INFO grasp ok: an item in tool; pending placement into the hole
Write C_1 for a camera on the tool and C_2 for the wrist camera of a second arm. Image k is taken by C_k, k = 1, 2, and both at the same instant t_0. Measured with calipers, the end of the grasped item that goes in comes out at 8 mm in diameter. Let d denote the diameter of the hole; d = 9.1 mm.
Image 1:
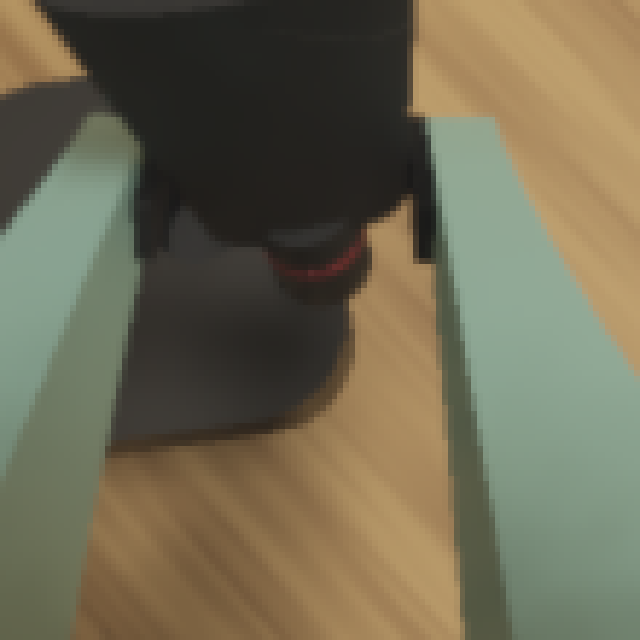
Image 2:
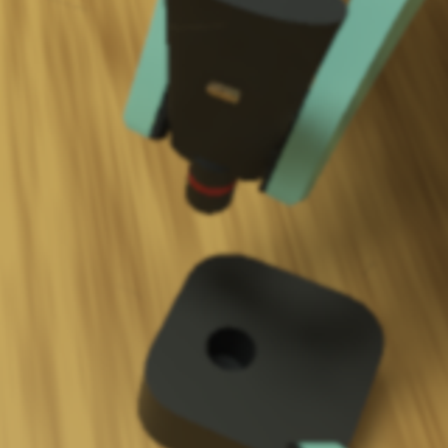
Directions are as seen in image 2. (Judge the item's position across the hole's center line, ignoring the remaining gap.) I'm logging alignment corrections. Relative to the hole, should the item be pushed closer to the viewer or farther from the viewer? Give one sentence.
It should be pushed closer to the viewer.
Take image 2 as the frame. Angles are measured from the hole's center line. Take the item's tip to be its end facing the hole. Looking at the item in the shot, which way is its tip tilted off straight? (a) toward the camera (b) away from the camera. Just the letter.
b
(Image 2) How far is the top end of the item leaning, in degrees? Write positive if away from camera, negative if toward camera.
-10°
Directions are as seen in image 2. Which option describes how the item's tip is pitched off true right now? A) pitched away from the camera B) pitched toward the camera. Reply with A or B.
A
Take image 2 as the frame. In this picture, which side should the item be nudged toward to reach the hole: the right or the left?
It should be nudged toward the right.
